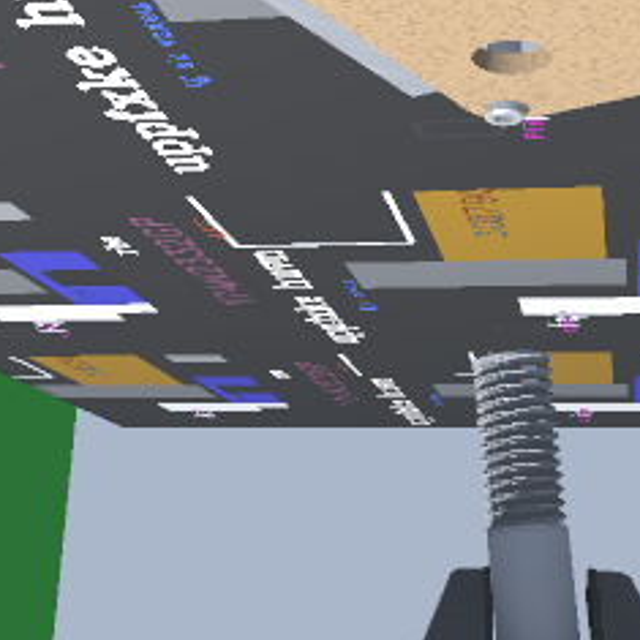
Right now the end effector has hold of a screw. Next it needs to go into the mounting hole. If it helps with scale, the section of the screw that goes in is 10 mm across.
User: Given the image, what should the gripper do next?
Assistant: Swing the screw's rear end 6° left, pivoting on its tip. Shift the screw 1 mm closer to the camera. Then slide it straight in.
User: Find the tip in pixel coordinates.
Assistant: [511, 359]
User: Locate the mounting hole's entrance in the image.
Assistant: [511, 57]
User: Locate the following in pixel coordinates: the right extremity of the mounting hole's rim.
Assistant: [551, 57]
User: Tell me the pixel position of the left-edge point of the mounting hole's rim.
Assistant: [471, 58]
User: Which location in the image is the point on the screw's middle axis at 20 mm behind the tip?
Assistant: [526, 523]
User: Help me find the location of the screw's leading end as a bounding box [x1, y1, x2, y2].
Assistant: [472, 349, 549, 367]
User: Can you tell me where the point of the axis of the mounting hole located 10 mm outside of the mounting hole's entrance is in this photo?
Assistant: [511, 128]
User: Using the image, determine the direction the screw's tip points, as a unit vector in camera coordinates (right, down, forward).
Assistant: [-0.07, -0.95, 0.31]
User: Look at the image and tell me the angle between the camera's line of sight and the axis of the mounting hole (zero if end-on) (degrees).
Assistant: 65
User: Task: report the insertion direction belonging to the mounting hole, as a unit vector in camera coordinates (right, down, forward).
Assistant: [0.03, -0.95, 0.30]
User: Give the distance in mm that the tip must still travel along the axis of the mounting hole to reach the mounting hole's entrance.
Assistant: 40 mm
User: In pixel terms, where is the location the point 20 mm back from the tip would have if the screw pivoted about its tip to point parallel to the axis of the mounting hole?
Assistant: [510, 524]
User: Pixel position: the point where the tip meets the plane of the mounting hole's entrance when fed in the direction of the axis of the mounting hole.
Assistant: [512, 62]
